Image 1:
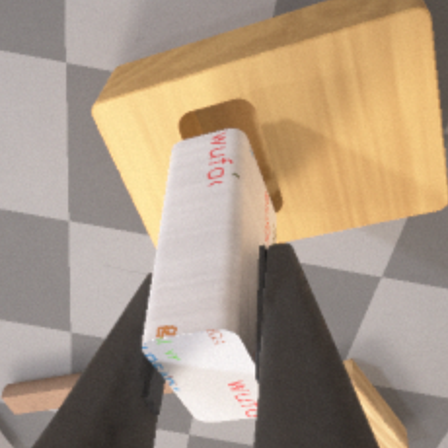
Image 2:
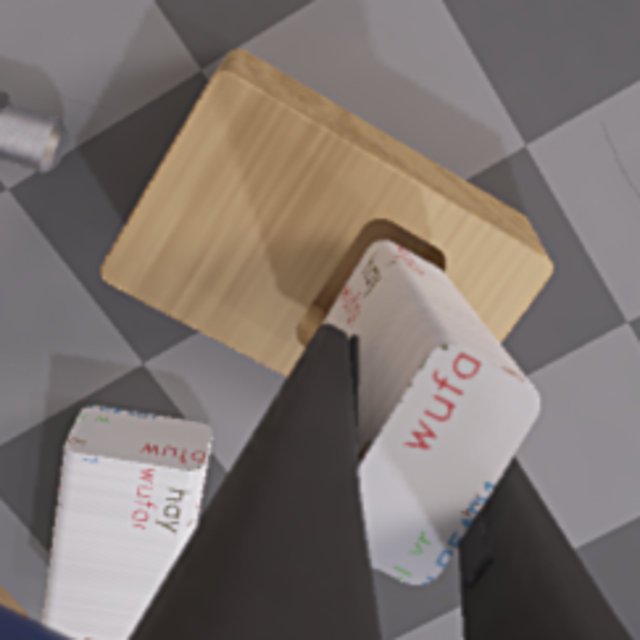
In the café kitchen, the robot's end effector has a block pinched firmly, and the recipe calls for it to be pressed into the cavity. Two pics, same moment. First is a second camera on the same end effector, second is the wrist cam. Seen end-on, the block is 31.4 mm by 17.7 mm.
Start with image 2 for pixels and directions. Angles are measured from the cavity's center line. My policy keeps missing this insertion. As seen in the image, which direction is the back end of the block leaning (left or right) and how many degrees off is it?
Right, 7 degrees
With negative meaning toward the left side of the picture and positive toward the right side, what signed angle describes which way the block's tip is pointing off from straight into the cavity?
-7°
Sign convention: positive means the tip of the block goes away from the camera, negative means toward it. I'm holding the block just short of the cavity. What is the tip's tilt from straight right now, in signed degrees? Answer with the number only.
8
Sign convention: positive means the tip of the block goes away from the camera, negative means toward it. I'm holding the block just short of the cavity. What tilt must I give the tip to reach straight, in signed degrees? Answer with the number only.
-8
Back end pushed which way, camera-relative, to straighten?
Away from the camera.
